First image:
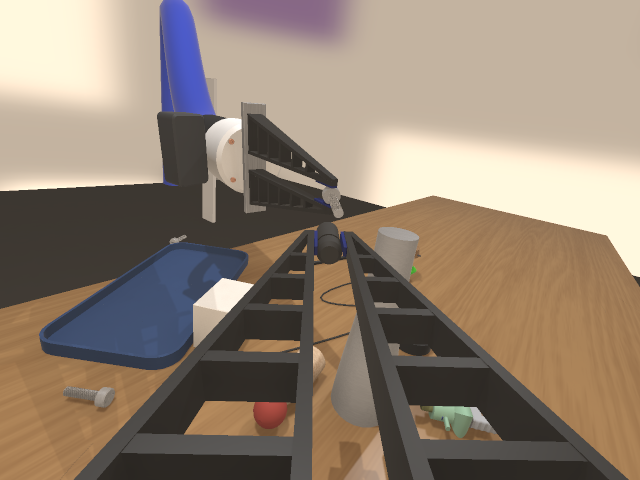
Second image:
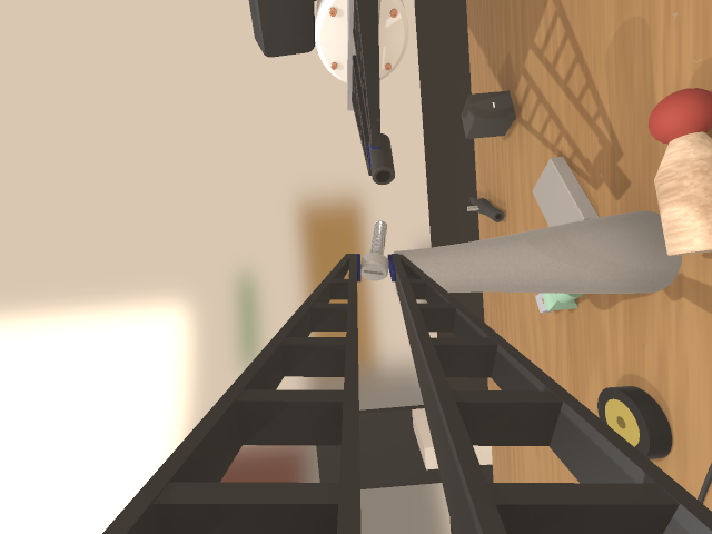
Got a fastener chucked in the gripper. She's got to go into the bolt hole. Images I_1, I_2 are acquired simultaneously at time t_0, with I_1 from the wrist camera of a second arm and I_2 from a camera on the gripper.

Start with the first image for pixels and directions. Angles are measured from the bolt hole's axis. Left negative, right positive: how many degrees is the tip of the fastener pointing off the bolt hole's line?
5.2°
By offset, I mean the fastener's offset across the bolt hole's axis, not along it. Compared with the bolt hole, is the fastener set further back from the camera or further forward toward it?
Further forward
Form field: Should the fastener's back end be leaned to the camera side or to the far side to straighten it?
The back end should be leaned 12.5° to the far side.
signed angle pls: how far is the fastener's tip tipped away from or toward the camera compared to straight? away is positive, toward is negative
+12.5°
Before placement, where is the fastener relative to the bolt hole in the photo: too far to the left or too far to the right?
It's too far to the right.
